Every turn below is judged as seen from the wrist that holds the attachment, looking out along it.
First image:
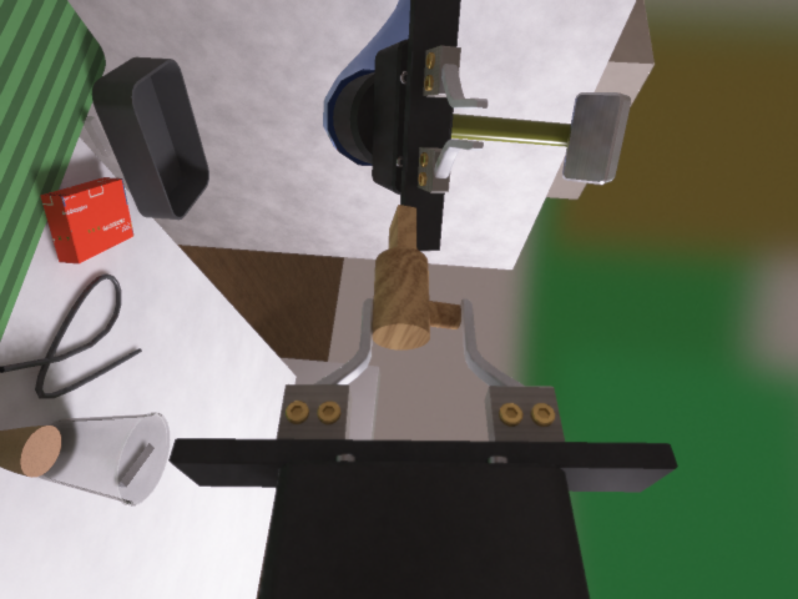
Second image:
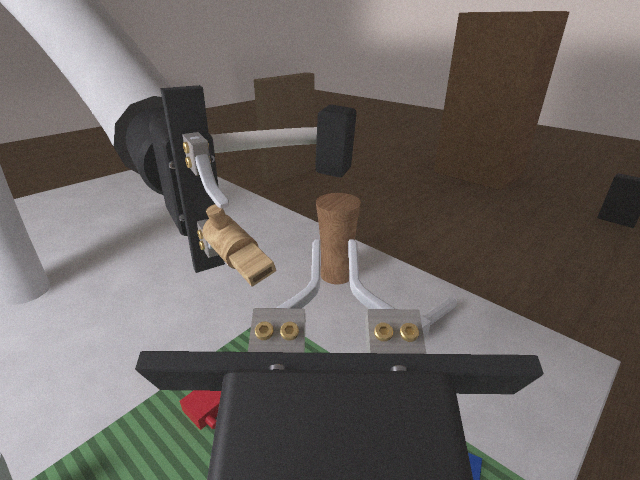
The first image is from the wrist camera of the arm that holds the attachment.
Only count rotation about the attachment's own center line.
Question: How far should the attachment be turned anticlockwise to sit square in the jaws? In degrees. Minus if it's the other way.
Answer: 14.4
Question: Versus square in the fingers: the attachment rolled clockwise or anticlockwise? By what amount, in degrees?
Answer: 14.4° clockwise
